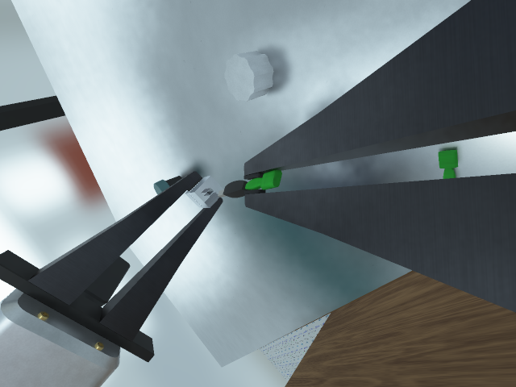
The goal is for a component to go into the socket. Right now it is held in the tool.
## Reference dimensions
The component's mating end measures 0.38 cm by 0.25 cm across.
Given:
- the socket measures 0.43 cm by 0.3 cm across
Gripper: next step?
Swing the component's tail end 4° down in the image, pivoting on its leading end. Roll it 24° clockwise, as seen from its tail end. Move the component 2.6 mm up in the image and 1.9 mm toward the camera. Then slide it straight in.
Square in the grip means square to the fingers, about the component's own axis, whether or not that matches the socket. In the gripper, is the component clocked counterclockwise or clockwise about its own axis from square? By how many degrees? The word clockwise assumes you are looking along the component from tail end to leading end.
Hard to tell from this view: probably between 63° clockwise and 16° clockwise. I'd look again from closer, or from another side.
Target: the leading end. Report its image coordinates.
[219, 194]
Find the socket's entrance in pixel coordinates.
[210, 191]
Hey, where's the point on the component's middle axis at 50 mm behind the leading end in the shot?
[260, 182]
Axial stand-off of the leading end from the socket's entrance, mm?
11.3 mm
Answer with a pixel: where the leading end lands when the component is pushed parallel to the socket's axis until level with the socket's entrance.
[213, 194]
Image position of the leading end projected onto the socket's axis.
[216, 190]
